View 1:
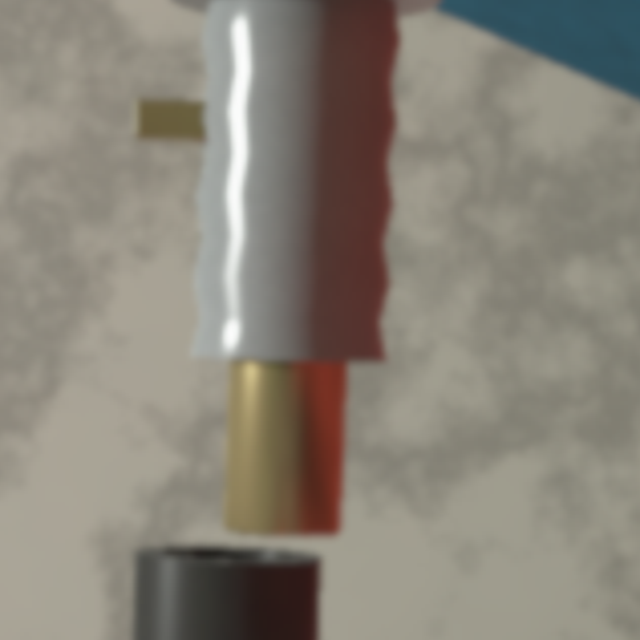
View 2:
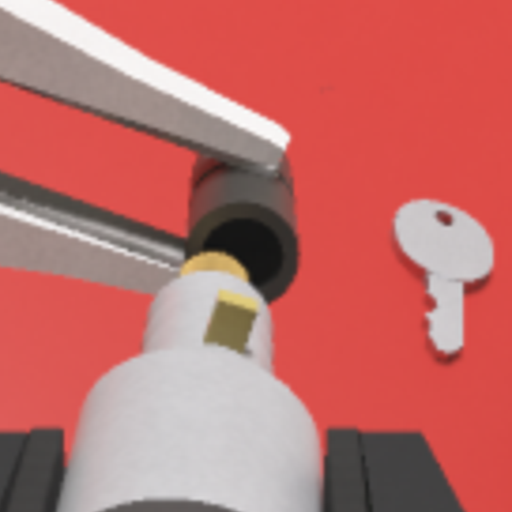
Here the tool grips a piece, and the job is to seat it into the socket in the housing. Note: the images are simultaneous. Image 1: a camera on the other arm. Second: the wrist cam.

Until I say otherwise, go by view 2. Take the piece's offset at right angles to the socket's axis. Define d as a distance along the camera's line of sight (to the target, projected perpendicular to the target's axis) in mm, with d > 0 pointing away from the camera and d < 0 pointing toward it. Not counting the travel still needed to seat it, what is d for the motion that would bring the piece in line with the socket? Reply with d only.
-2.3
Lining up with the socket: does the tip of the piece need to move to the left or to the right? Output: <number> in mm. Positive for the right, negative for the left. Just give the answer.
+2.8
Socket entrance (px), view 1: (228, 553)
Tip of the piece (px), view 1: (282, 531)
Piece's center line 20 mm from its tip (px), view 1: (295, 186)
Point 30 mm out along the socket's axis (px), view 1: (244, 42)
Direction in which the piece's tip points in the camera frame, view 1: [-0.03, 0.99, 0.10]
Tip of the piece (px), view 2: (212, 285)
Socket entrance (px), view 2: (242, 256)
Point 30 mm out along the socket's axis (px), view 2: (242, 404)
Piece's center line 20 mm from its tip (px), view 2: (204, 381)
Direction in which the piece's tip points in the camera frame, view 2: [-0.01, -0.22, 0.97]
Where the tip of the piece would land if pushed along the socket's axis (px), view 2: (212, 279)
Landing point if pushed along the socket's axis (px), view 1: (281, 558)
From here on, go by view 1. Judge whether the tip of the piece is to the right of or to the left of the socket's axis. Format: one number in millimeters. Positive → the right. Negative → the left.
+3.1
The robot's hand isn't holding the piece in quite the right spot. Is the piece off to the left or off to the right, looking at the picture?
It's off to the right.
